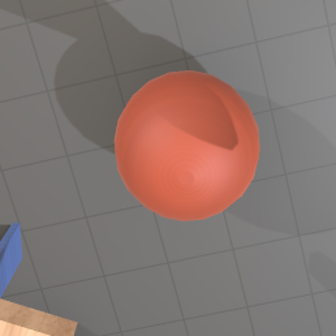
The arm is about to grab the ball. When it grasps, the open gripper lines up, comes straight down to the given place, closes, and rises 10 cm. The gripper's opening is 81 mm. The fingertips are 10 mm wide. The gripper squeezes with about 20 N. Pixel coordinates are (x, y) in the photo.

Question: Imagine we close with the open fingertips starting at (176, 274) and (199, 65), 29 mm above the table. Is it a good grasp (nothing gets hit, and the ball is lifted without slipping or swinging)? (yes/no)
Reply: yes
